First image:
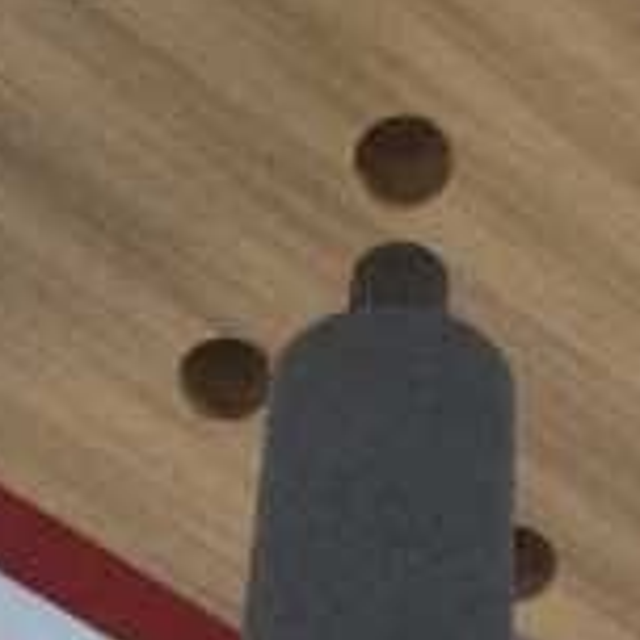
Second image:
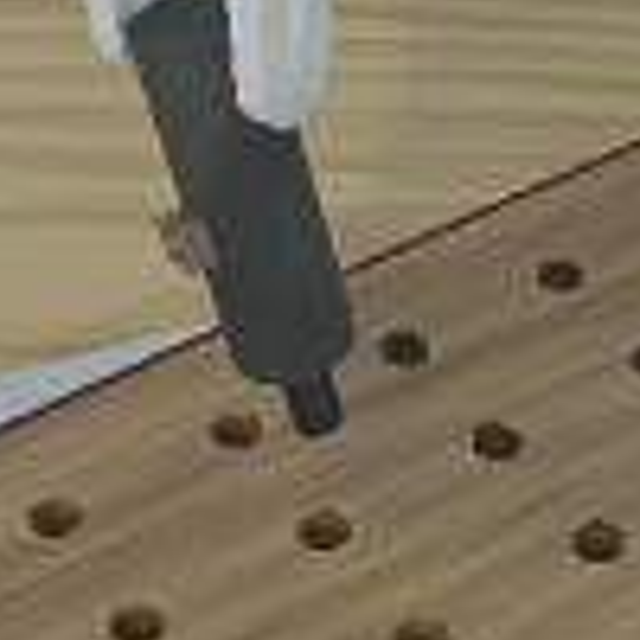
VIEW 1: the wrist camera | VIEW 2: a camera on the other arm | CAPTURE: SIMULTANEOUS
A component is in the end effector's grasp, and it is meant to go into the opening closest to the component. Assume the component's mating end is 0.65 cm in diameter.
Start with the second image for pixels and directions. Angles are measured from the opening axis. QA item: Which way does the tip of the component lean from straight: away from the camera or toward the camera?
The tip leans 11° toward the camera.
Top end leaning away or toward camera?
away
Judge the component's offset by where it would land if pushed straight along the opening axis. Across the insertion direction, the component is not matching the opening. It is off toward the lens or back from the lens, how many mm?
Back from the lens, 1.4 mm.
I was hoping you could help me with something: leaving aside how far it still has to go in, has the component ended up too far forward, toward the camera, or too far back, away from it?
back
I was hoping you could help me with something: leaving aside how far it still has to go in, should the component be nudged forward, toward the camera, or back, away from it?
forward
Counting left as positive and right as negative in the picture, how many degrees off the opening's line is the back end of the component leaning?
13°
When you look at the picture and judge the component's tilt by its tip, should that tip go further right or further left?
The tip should go further left.
